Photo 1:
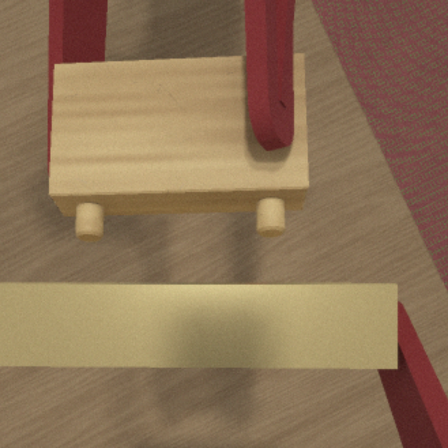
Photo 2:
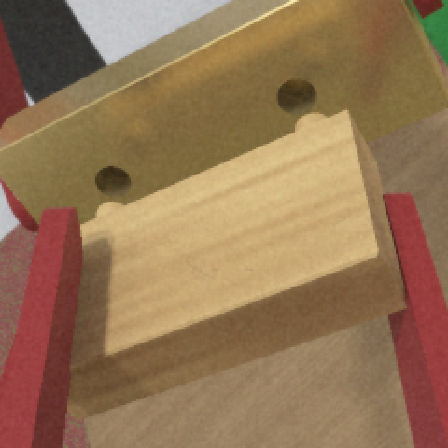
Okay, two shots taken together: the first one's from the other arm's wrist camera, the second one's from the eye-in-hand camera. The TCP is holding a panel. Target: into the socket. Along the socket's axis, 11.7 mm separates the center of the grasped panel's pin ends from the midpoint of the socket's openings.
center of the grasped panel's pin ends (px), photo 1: (179, 235)
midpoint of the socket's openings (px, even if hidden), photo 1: (191, 290)
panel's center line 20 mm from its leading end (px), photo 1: (179, 149)
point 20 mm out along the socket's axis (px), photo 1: (191, 196)
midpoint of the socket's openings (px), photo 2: (200, 141)
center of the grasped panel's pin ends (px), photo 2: (208, 170)
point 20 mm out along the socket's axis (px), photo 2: (189, 201)
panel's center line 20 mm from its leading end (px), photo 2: (210, 253)
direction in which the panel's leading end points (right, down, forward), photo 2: [0.00, -0.69, 0.72]
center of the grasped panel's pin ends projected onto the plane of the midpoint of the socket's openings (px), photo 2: (214, 137)
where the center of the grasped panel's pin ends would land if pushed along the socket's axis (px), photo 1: (179, 290)
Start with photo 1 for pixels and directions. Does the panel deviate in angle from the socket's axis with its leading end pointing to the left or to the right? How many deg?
right, 0.2°
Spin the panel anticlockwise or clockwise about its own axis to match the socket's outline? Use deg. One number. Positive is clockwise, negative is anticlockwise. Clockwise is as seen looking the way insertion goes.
-1.3
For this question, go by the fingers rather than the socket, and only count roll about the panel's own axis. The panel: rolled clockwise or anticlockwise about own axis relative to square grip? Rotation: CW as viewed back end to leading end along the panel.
anticlockwise
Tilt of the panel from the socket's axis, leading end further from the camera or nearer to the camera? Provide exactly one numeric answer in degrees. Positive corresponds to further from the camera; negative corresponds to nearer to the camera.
-10.2
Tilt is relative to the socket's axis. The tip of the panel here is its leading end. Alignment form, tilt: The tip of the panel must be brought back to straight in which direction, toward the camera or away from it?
The tip must be brought back 10.2° away from the camera.
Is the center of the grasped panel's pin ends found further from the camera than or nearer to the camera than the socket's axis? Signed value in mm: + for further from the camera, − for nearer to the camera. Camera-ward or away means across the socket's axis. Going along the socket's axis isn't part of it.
0.5
